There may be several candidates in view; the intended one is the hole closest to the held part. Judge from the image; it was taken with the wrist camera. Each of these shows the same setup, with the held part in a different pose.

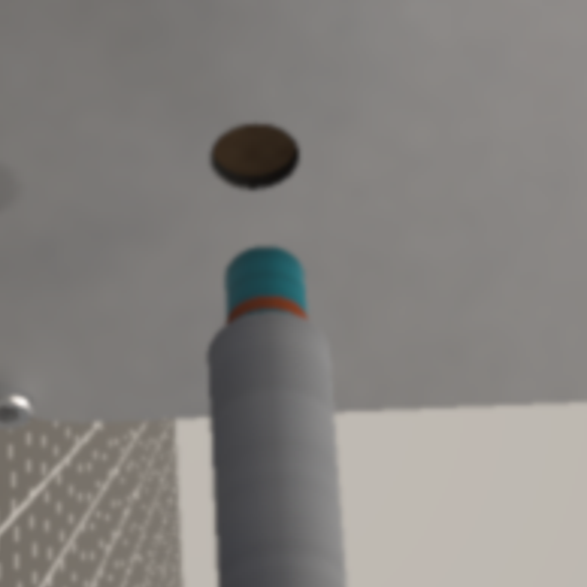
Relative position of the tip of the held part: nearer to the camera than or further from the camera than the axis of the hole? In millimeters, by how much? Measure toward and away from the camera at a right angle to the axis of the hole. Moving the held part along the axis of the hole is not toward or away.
Further, 2 mm
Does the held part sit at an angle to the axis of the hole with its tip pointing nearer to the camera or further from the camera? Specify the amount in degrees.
Further, 3 deg
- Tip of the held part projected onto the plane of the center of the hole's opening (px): [258, 171]
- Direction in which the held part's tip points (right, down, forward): [0.01, -0.75, 0.66]

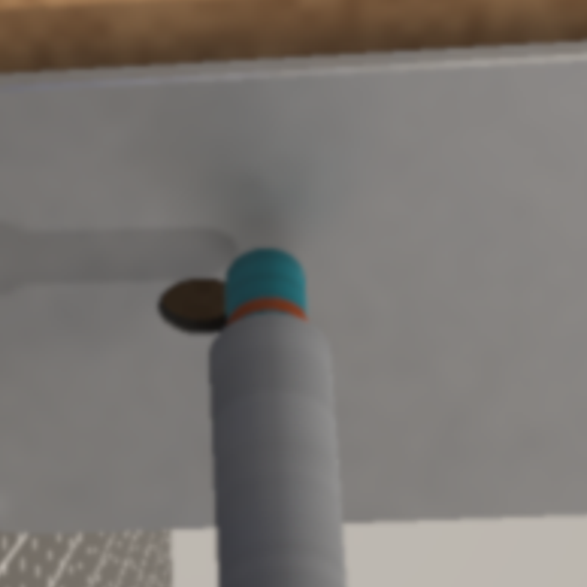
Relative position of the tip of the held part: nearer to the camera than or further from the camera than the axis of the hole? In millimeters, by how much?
Nearer, 8 mm
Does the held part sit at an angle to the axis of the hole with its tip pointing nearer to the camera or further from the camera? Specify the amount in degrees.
Further, 5 deg
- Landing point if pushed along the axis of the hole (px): [263, 250]
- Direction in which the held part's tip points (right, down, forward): [0.01, -0.74, 0.67]

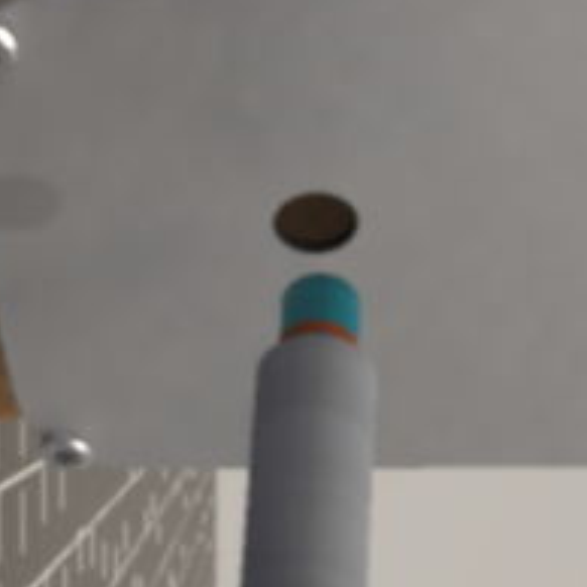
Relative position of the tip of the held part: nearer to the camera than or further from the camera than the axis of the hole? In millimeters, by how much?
Nearer, 4 mm
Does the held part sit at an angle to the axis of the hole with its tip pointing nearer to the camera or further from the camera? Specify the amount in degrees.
Further, 5 deg
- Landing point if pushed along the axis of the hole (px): [317, 195]
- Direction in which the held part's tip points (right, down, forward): [0.12, -0.71, 0.69]

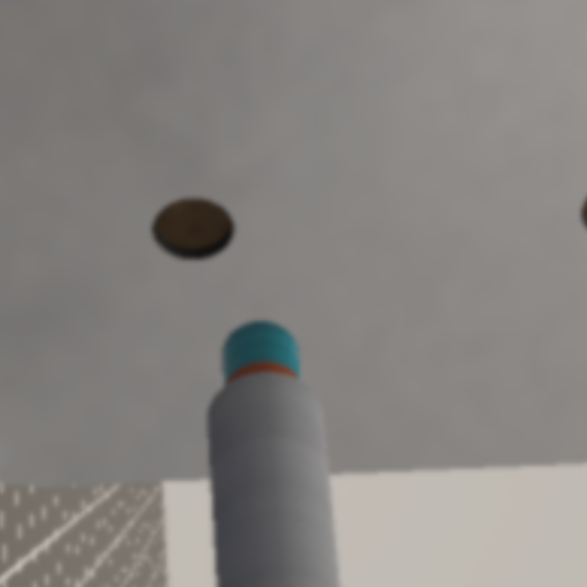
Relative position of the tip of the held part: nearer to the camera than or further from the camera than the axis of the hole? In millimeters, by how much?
Further, 1 mm
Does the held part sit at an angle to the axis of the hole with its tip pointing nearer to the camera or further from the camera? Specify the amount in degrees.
Further, 8 deg
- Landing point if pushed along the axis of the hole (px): [252, 231]
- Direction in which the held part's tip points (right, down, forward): [0.01, -0.63, 0.78]

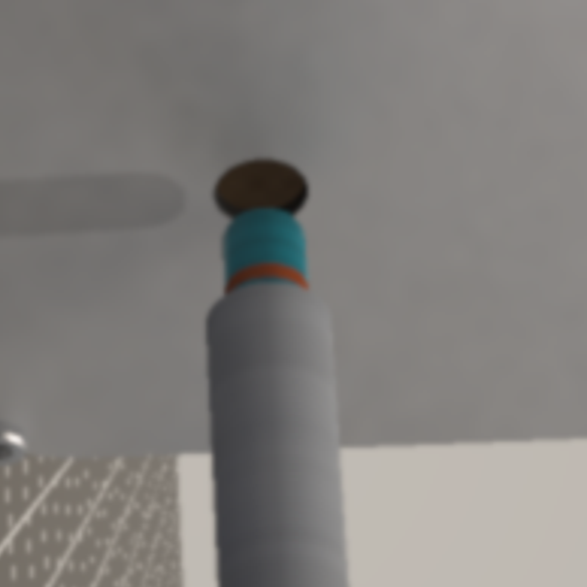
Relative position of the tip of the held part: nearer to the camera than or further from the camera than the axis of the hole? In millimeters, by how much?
0 mm
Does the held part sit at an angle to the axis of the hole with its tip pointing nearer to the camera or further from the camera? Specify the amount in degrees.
0 deg
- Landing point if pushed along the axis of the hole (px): [261, 193]
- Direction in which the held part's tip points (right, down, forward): [0.00, -0.80, 0.60]

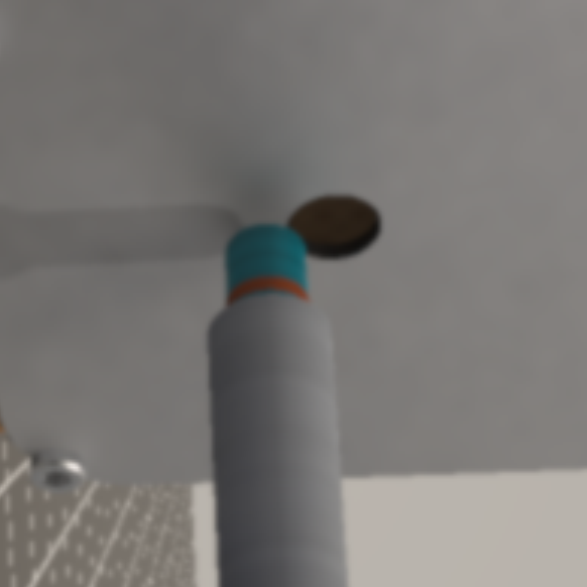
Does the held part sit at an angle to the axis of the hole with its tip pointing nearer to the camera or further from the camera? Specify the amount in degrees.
Further, 2 deg
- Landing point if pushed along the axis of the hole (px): [263, 229]
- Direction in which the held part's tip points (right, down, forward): [0.01, -0.78, 0.63]
